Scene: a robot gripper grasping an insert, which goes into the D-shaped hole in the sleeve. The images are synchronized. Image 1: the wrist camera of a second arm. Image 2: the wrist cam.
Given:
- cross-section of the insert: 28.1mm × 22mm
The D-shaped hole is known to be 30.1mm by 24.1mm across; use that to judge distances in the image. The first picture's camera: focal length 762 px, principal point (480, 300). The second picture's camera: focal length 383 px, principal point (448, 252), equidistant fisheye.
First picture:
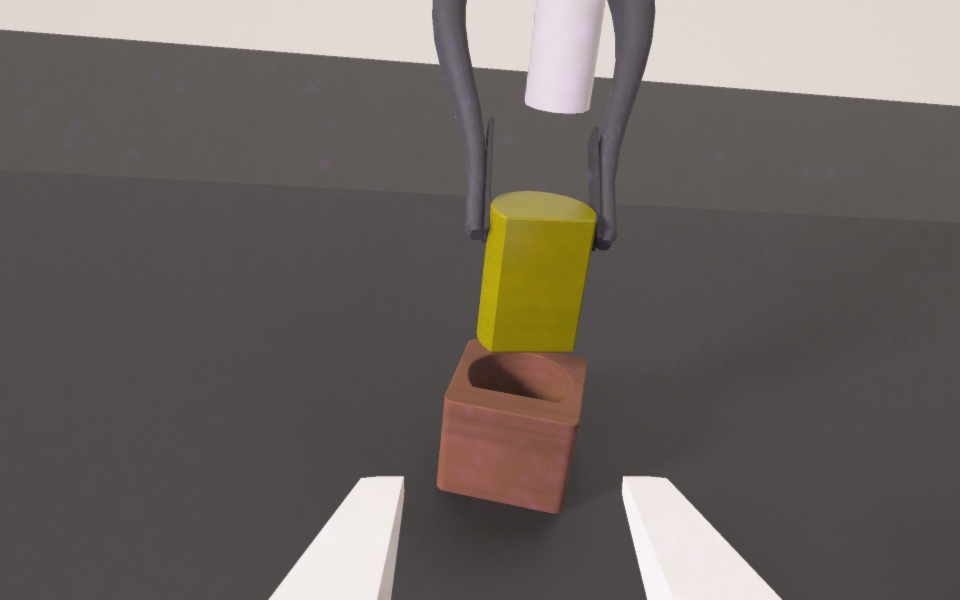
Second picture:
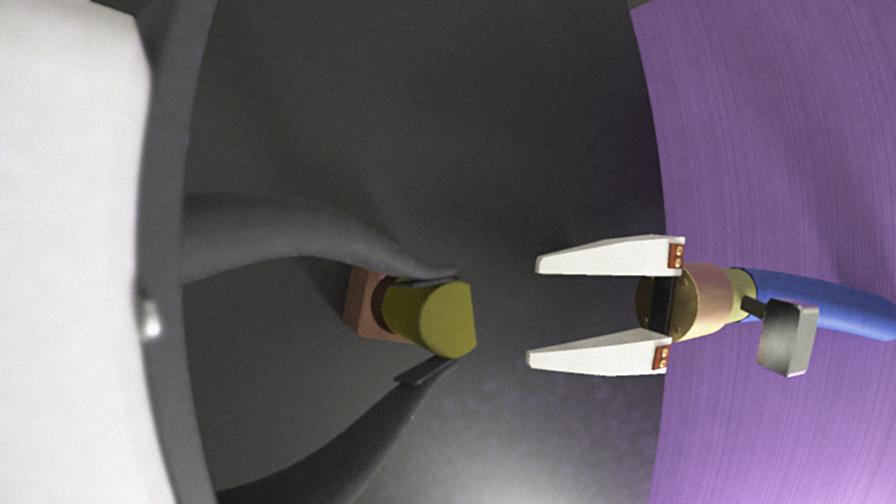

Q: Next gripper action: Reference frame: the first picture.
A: Roll the insert 20° clockwise, as seen from its back end. Then guide it straight in.
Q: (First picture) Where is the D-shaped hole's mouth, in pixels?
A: (520, 377)
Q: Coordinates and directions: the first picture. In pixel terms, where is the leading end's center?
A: (525, 338)
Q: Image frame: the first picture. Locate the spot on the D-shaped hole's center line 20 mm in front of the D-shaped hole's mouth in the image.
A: (528, 317)
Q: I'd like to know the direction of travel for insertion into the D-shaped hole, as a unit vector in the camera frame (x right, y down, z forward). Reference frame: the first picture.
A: [-0.10, 0.89, 0.44]
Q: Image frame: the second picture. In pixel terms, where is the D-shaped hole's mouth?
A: (400, 303)
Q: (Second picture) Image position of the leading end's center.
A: (411, 306)
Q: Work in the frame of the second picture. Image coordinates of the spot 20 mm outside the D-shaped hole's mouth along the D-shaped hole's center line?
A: (417, 308)
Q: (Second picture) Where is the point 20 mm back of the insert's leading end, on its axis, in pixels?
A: (431, 312)
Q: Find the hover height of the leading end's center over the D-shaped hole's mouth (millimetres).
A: 13
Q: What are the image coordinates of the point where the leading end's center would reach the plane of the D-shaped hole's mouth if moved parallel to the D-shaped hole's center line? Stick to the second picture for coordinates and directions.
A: (400, 302)
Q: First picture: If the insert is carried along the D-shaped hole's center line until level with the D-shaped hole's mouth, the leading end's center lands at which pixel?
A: (520, 377)
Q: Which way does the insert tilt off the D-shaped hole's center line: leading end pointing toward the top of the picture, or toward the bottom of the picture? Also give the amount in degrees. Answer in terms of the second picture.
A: 0°
